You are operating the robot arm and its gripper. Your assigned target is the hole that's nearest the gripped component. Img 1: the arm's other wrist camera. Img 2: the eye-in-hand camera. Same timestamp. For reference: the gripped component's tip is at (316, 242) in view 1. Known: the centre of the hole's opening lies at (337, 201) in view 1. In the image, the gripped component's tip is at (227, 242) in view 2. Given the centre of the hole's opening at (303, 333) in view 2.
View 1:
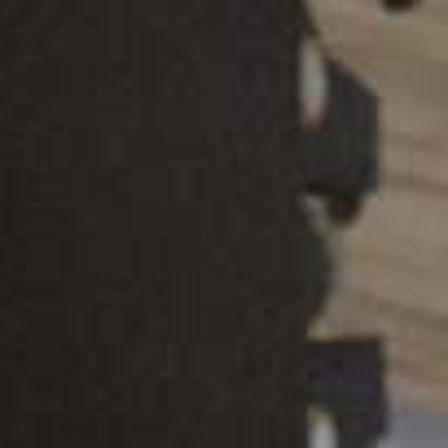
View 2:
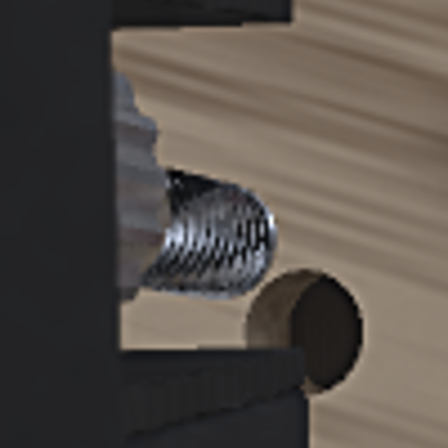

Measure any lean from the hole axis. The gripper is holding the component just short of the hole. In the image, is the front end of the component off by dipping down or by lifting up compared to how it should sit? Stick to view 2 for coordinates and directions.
down

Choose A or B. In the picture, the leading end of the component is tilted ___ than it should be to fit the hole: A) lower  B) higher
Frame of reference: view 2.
A

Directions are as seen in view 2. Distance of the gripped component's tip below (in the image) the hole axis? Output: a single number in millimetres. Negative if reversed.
-4.6

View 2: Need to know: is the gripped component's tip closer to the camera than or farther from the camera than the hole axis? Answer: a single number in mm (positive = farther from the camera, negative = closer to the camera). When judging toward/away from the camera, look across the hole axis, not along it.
0.3

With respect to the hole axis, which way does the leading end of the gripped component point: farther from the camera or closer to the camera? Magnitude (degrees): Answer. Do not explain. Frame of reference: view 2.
4.7° closer

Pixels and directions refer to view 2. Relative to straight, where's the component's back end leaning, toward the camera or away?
It's leaning away from the camera.

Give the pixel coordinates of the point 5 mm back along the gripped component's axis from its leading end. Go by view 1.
(306, 248)

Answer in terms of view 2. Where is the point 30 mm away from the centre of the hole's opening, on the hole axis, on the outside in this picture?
(7, 337)

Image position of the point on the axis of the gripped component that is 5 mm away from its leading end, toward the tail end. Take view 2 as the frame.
(174, 232)

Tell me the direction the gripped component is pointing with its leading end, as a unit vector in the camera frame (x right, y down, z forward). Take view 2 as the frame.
[0.29, 0.12, 0.95]

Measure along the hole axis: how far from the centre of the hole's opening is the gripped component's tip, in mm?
9.0 mm

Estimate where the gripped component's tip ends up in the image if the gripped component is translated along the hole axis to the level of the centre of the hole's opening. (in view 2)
(300, 248)

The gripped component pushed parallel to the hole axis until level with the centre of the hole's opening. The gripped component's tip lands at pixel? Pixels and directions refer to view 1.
(339, 238)
